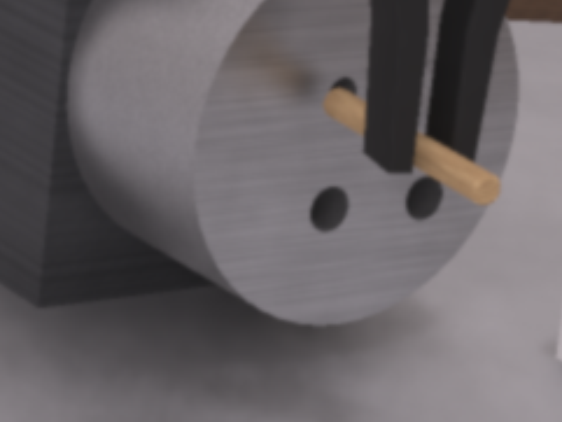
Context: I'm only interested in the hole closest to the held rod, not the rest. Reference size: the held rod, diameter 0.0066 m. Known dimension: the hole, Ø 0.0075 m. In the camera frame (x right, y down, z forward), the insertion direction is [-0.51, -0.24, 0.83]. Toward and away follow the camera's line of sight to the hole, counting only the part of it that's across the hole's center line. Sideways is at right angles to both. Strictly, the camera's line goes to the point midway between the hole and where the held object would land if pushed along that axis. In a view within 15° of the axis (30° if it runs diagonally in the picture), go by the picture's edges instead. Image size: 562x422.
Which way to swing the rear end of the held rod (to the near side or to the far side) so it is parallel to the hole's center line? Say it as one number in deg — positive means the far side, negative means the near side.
7.6
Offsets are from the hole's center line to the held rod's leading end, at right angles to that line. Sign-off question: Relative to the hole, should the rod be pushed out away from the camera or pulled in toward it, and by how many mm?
Out away from the camera, 5 mm
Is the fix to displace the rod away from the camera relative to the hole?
Yes
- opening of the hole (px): [342, 93]
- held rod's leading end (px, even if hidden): [335, 101]
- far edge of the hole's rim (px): [354, 99]
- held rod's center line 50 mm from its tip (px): [456, 172]
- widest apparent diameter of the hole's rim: 34 px
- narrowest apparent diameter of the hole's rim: 26 px
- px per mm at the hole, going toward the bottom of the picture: 4.6
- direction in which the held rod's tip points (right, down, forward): [-0.38, -0.23, 0.89]
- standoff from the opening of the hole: 5 mm
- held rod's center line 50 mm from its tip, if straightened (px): [485, 173]
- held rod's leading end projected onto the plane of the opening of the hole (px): [322, 95]
